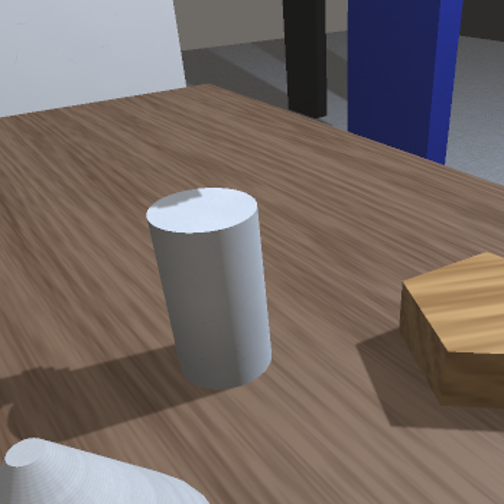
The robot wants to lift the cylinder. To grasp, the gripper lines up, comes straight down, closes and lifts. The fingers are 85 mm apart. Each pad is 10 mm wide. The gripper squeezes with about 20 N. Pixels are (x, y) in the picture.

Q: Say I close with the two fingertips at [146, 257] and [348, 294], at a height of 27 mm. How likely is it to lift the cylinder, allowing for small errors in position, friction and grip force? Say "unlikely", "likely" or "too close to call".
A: unlikely
